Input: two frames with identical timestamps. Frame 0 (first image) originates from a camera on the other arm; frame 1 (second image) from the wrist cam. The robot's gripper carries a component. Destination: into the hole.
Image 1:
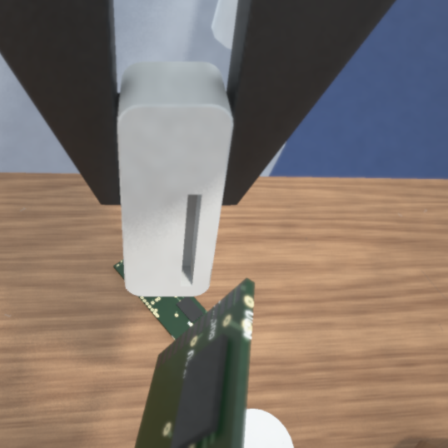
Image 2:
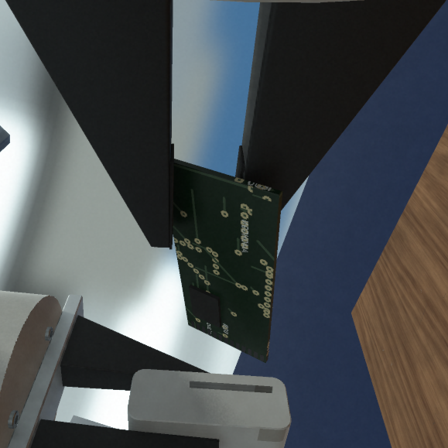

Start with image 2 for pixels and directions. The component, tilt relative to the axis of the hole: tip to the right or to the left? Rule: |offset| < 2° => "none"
right
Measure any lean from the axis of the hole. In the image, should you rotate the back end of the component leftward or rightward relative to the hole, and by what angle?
Rightward, 5°
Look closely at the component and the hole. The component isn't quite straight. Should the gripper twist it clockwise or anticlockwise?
anticlockwise
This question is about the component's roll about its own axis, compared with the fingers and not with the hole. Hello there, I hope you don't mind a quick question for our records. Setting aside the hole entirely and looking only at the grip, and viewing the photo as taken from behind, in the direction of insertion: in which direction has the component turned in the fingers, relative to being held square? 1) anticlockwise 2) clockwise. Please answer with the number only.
2
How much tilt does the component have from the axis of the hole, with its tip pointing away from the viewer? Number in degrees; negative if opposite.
14
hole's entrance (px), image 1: [190, 244]
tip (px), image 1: [202, 321]
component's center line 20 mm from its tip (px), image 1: [182, 429]
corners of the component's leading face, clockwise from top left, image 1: [158, 353], [246, 276], [255, 281], [165, 358]
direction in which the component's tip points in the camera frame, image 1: [0.24, -0.55, 0.80]
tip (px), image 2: [226, 341]
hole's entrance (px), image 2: [231, 387]
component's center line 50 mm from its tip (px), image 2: [220, 232]
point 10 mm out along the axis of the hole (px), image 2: [234, 367]
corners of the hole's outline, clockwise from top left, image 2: [189, 380], [272, 386], [273, 393], [189, 387]
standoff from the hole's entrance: 21.4 mm
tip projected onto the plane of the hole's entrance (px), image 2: [220, 385]
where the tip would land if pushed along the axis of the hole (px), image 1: [193, 233]
